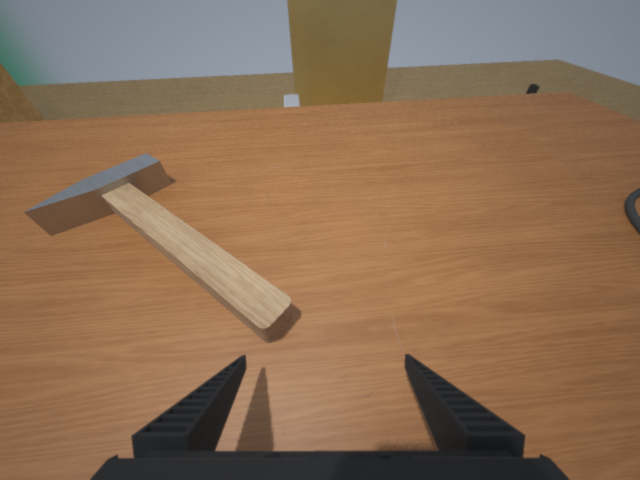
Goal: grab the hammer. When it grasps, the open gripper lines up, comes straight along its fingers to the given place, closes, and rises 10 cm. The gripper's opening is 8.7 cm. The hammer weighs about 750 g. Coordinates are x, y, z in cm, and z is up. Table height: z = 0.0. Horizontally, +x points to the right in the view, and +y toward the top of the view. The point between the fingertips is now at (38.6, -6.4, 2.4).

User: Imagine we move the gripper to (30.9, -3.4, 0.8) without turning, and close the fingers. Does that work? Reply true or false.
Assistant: false

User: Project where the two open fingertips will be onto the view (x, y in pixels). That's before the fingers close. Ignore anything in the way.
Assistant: (147, 324) and (275, 323)

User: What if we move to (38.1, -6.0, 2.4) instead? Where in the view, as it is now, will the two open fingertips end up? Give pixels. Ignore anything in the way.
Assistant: (238, 354) and (393, 353)
